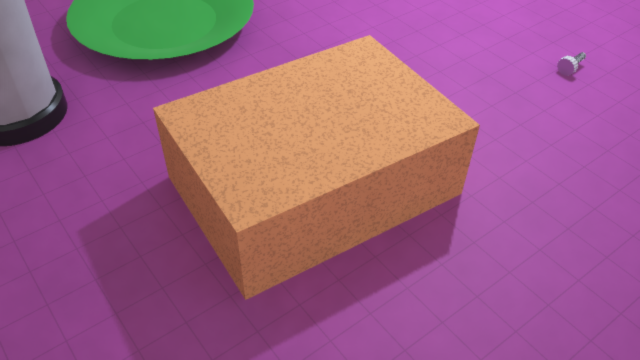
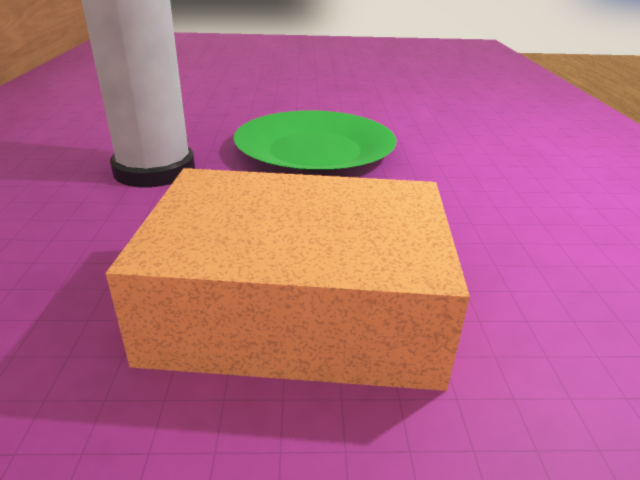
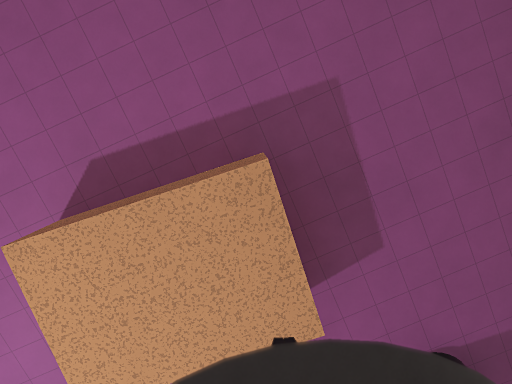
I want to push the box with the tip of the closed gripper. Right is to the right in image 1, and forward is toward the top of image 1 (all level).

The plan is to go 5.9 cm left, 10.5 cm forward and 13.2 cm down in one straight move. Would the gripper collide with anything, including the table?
No.
